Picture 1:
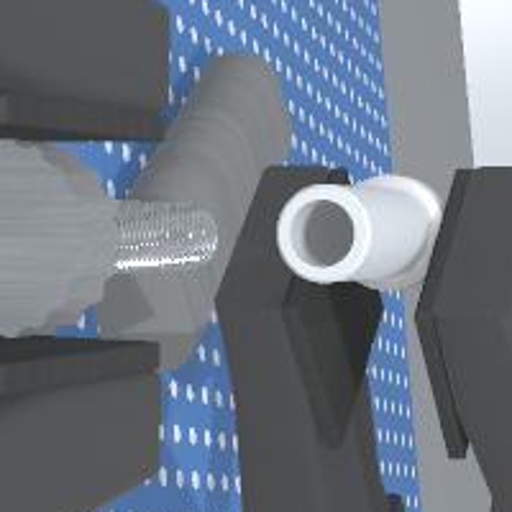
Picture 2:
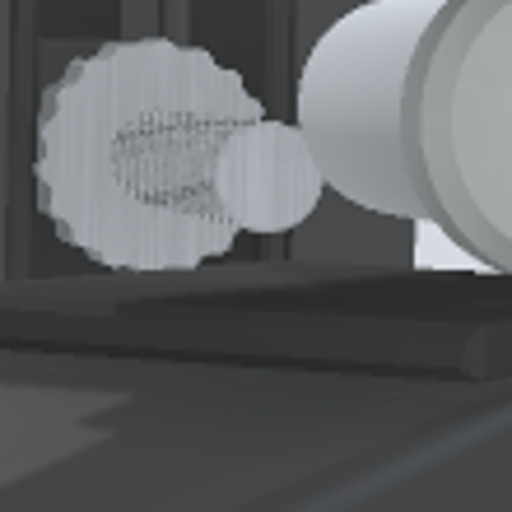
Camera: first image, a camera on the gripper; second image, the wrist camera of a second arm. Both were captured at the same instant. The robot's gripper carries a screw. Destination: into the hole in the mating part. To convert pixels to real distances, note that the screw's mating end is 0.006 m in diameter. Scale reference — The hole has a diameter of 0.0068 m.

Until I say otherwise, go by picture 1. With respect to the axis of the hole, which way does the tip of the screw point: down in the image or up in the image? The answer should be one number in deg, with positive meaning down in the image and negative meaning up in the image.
0
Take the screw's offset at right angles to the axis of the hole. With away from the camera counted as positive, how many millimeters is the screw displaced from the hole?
4.3 mm
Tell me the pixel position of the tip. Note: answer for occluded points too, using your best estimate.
x=188, y=236
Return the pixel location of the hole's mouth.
x=321, y=233
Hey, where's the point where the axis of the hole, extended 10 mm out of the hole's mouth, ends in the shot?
x=288, y=233
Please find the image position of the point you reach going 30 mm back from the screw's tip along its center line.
x=34, y=237
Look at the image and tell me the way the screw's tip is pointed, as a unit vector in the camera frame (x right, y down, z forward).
[0.43, -0.04, 0.90]
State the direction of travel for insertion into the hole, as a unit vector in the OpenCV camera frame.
[0.43, -0.04, 0.90]
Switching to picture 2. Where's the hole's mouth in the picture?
x=401, y=106
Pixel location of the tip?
x=270, y=177
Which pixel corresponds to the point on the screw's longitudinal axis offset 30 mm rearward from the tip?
x=158, y=157
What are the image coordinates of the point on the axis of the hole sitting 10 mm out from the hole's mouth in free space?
x=347, y=101
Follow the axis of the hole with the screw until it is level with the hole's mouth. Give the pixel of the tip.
x=393, y=199
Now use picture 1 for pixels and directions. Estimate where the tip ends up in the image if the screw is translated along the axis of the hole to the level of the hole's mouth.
x=281, y=235
